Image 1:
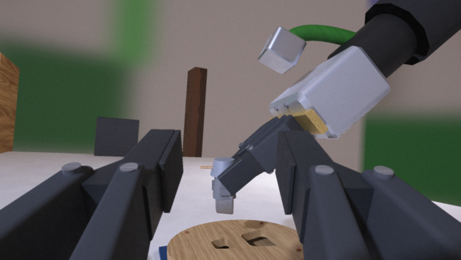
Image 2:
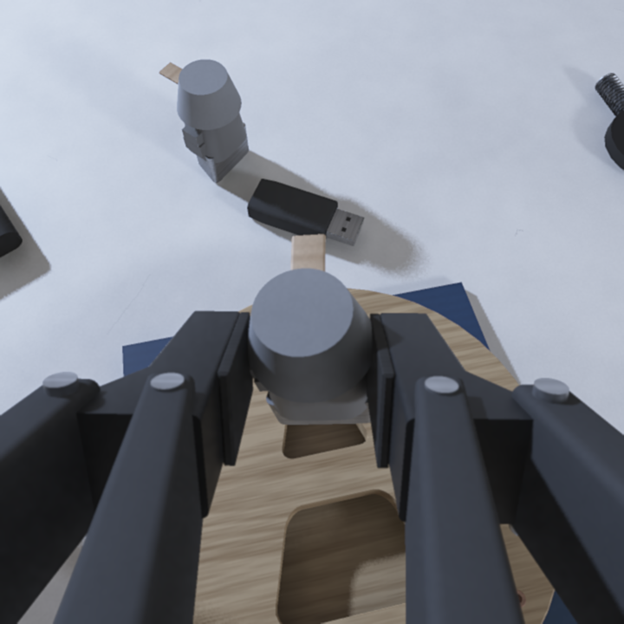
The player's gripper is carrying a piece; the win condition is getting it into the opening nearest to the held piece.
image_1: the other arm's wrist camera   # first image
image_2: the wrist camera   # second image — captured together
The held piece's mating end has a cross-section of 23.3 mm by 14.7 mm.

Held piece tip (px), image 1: (224, 209)
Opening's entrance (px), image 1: (222, 243)
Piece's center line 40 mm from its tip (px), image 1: (224, 164)
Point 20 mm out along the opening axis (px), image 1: (221, 220)
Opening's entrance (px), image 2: (320, 423)
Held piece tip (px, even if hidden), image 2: (326, 396)
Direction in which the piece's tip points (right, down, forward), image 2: [0.12, 0.47, 0.88]
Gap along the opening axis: 29 mm
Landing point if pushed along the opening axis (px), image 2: (324, 431)
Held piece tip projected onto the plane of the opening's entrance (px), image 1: (224, 243)
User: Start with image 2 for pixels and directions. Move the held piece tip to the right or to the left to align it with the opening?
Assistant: Left
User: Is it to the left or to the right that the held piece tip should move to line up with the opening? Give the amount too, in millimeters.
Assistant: Left, 1 mm
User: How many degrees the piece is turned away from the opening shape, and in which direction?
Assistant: 13° clockwise
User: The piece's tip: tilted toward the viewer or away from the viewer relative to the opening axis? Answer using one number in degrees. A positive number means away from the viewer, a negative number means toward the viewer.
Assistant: 1
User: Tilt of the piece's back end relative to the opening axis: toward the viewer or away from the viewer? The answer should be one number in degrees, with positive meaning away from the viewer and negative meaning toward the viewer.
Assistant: -1
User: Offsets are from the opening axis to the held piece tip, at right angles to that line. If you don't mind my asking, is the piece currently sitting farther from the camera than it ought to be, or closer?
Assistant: closer
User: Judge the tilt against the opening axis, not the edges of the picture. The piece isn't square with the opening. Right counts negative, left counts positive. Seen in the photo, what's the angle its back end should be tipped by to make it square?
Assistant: -6°
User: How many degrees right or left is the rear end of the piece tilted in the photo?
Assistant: 6° left.
